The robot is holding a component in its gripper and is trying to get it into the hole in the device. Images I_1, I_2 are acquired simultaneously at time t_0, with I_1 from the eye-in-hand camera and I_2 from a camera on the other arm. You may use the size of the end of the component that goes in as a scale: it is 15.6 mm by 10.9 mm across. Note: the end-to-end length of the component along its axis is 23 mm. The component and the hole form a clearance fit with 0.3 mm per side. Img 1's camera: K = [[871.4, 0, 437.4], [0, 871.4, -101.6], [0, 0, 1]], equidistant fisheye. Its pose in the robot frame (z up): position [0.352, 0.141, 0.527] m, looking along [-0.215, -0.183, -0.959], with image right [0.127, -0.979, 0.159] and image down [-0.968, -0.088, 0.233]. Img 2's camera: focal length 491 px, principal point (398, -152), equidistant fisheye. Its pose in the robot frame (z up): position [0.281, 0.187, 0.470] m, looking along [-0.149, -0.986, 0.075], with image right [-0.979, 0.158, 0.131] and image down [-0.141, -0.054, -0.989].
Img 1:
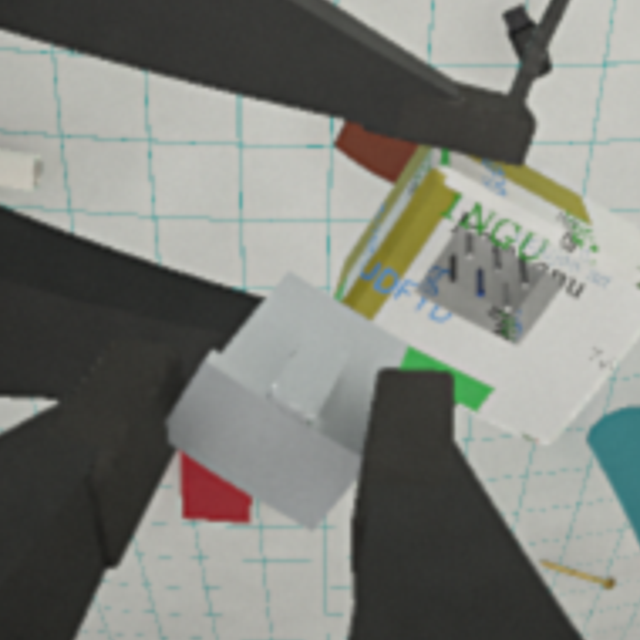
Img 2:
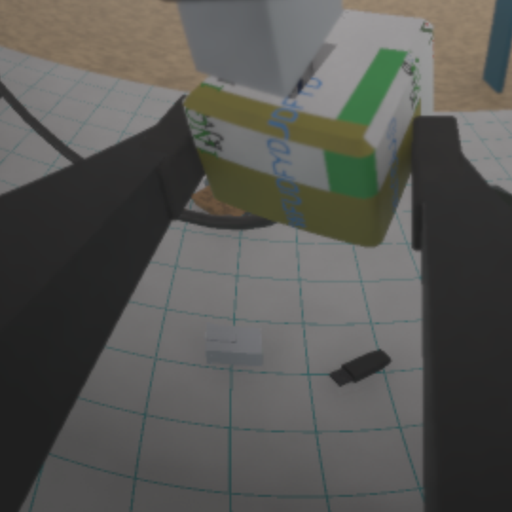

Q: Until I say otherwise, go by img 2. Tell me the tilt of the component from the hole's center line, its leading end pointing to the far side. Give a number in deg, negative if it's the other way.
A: +7
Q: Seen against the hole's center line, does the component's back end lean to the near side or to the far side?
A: Near side
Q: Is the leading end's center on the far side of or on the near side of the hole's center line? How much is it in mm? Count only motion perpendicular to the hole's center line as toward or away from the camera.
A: 18.8 mm to the near side
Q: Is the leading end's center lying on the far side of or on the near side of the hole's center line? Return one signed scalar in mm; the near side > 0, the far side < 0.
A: +18.8
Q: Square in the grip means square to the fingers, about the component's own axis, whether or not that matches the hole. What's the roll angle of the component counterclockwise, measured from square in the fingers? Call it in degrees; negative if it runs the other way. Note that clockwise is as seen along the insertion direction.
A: -29
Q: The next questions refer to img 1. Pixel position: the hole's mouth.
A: (489, 288)
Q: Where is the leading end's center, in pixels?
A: (326, 339)
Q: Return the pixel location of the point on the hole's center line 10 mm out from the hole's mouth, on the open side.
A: (492, 325)
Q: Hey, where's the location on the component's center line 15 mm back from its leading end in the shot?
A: (286, 407)
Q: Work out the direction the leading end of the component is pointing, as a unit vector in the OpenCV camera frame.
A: [0.15, 0.00, 0.99]
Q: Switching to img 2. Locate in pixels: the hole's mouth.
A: (285, 63)
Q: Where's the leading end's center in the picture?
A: (274, 43)
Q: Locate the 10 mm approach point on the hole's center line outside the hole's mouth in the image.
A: (277, 9)
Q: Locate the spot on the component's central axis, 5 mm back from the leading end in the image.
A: (267, 7)
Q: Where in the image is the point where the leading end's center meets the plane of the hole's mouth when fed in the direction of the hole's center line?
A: (291, 141)
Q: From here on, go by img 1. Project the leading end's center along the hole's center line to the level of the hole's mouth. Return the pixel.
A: (343, 282)
